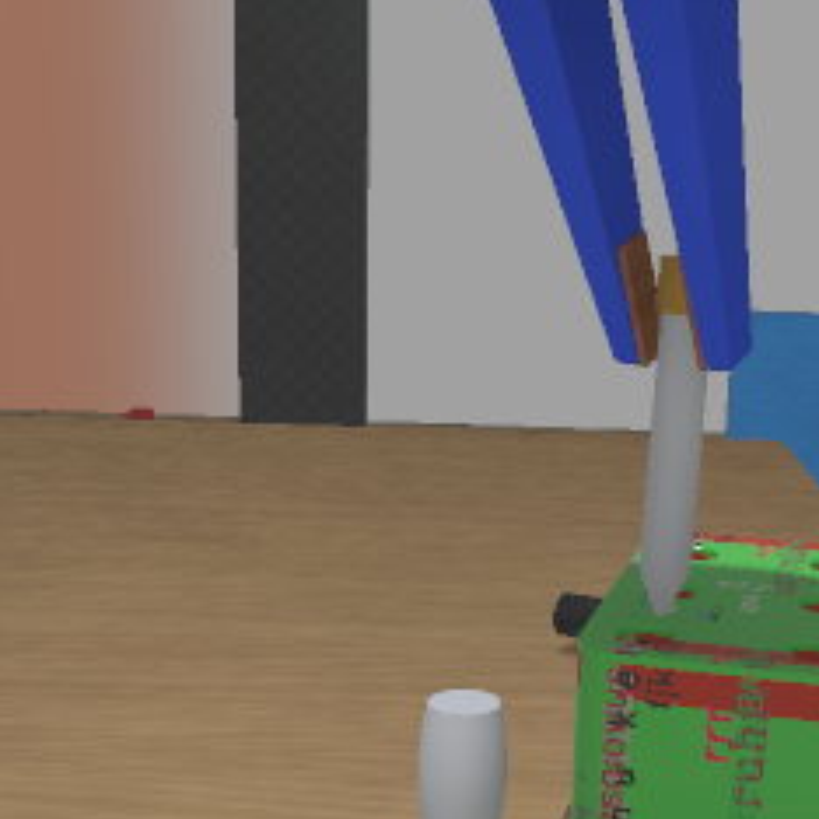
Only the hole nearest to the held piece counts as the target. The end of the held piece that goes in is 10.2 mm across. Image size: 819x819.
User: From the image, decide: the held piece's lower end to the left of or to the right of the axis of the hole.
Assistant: right

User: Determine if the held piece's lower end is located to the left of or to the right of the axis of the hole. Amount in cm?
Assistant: 0.27 cm right

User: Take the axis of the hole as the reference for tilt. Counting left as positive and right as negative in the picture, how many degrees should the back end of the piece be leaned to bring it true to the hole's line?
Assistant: 2°

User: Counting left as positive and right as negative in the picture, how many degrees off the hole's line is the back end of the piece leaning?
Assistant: -2°

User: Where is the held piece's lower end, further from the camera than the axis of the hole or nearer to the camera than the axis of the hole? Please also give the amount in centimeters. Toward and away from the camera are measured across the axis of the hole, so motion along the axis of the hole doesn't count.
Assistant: Can't tell exactly from this view: probably between 0.30 cm further and 1.30 cm further. I'd look again from closer, or from another side.

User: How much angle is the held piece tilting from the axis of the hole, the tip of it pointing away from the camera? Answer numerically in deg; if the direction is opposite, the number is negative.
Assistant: -3
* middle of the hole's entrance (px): [645, 634]
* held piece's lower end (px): [660, 614]
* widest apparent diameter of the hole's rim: 61 px
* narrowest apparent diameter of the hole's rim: 19 px
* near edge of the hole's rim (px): [644, 643]
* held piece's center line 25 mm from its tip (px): [671, 492]
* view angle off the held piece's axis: 76°
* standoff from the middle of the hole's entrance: 0.16 cm
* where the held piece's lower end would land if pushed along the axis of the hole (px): [659, 622]
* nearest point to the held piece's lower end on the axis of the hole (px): [645, 626]
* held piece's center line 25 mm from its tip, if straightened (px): [667, 493]
